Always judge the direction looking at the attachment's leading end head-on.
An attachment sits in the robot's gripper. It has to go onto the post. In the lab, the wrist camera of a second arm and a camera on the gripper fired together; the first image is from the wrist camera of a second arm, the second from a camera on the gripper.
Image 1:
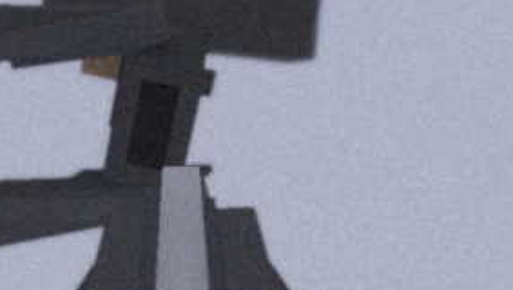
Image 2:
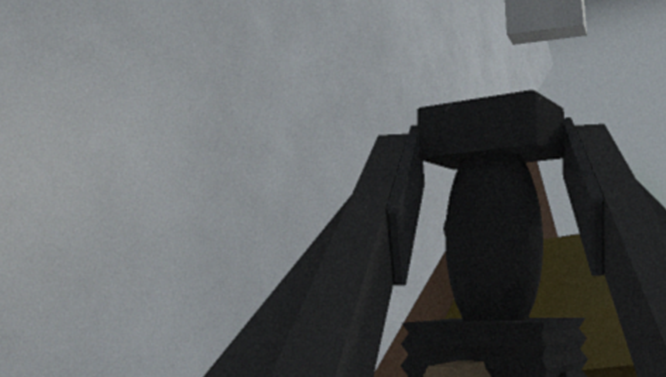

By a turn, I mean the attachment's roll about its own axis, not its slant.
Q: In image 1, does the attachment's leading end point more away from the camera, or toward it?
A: toward
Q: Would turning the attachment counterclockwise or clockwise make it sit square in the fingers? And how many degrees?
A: counterclockwise, 26°
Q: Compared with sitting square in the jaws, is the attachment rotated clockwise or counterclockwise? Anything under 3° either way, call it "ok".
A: clockwise
